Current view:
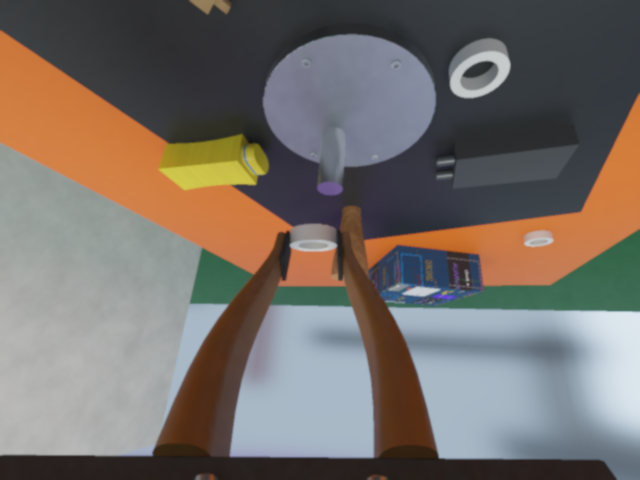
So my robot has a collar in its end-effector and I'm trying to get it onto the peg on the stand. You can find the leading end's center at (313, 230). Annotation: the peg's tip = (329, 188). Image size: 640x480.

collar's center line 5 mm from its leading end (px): (313, 239)
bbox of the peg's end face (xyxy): [317, 181, 342, 195]
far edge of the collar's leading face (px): (313, 237)
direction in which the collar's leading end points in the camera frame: [0.00, -0.97, 0.26]
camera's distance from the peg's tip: 18.1 cm
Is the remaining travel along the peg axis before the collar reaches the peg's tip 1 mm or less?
no
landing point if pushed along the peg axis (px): (317, 186)
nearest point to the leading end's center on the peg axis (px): (327, 233)
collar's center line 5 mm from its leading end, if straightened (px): (312, 239)
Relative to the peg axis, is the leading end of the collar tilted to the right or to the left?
left
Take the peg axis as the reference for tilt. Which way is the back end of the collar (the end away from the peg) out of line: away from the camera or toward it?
Away from the camera
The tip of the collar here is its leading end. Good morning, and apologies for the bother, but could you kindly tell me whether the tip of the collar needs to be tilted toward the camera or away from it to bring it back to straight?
Away
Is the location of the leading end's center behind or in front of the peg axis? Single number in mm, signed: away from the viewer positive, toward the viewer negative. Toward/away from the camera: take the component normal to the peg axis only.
-2
